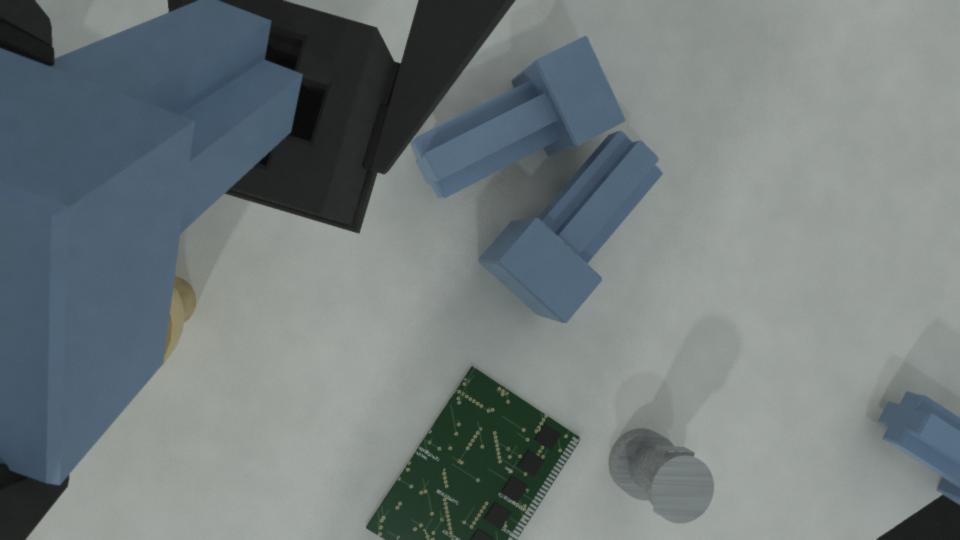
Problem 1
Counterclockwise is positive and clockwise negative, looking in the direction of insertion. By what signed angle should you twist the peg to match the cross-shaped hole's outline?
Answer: +4.8°

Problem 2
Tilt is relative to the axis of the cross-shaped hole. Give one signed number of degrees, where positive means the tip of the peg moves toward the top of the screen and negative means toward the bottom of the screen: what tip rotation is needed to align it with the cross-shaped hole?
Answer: -30.0

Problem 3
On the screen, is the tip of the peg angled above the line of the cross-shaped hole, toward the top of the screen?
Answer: Yes

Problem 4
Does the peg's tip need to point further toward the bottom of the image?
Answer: Yes

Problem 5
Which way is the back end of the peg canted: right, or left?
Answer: It's canted left.

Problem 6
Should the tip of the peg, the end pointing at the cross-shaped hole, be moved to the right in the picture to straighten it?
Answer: No

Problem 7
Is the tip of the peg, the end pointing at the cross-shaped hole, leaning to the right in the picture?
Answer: Yes

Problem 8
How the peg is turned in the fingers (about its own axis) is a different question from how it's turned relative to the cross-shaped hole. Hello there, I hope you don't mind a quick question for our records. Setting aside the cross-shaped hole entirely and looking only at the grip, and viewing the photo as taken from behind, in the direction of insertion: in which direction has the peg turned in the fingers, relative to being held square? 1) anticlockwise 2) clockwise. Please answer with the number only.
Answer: 2

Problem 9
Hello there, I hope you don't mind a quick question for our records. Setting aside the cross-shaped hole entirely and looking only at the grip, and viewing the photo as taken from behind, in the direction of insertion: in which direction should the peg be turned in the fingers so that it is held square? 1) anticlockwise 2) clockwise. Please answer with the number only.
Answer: 1
